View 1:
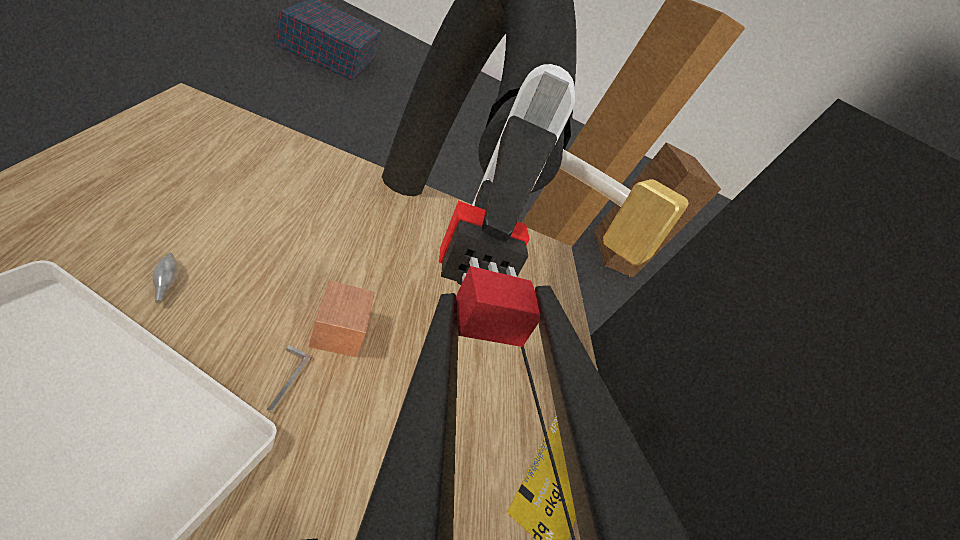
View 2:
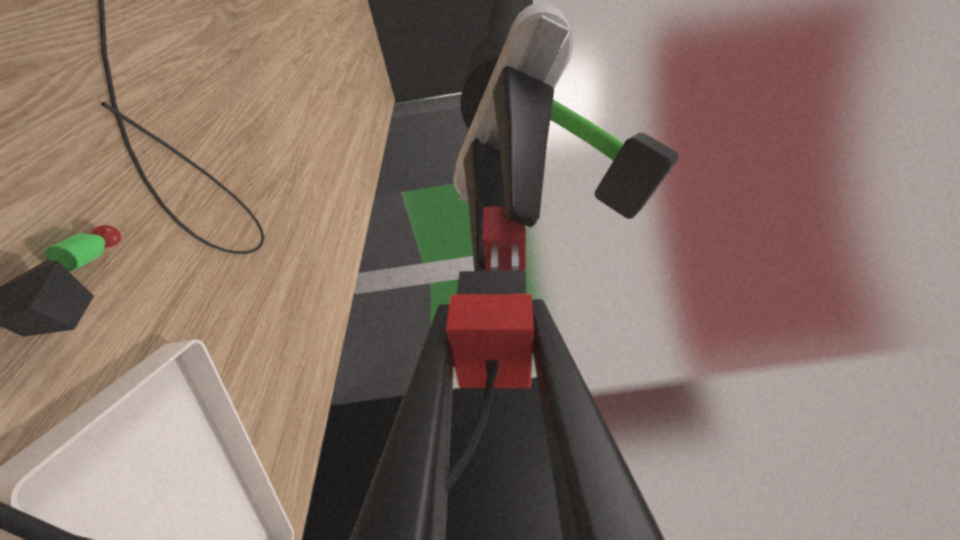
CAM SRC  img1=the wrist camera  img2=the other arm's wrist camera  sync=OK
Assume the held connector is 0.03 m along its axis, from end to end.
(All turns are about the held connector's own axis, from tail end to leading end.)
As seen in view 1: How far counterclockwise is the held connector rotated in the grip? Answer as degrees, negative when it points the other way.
-27
